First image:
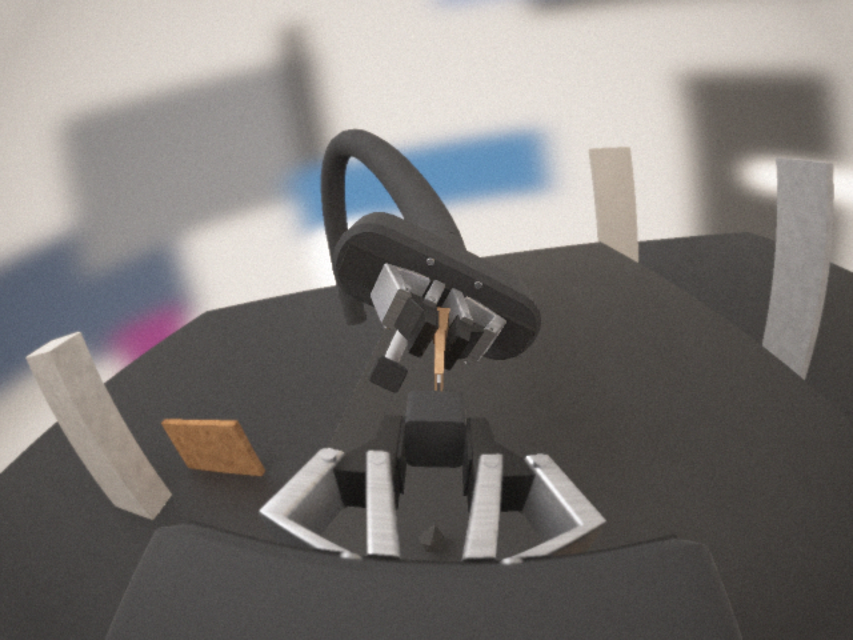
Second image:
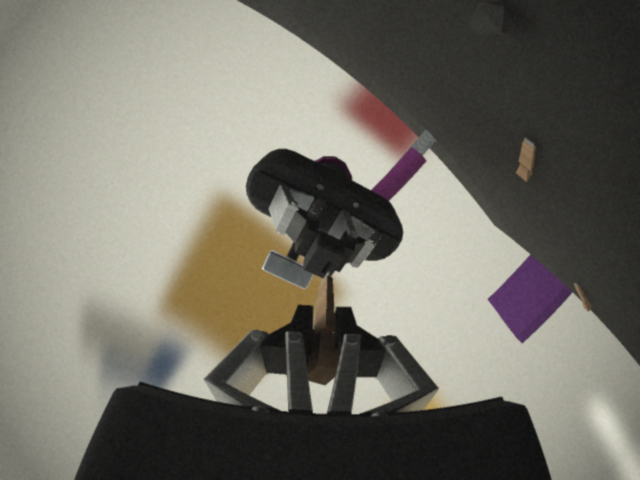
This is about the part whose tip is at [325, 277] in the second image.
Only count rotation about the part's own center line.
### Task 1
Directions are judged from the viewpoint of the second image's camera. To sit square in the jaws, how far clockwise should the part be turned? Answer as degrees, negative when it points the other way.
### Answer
-26
